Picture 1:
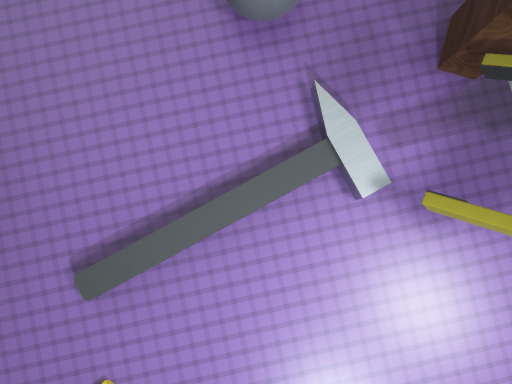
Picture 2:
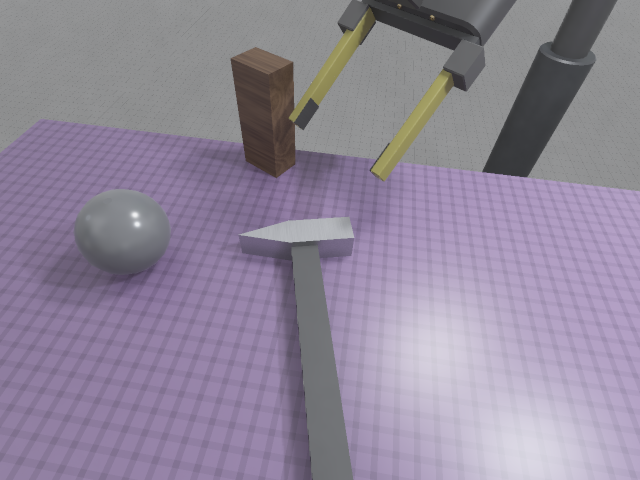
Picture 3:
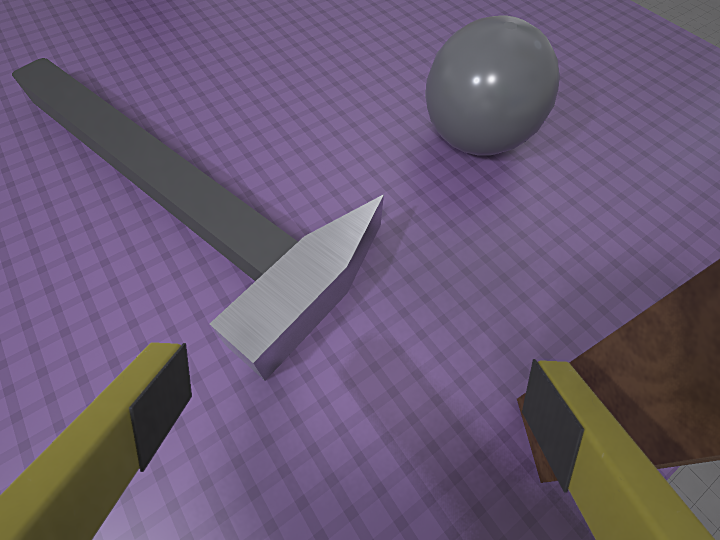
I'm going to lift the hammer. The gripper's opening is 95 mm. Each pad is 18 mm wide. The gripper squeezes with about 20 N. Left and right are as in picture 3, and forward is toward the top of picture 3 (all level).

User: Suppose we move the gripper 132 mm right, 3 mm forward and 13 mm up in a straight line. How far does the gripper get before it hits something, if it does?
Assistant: About 16 mm
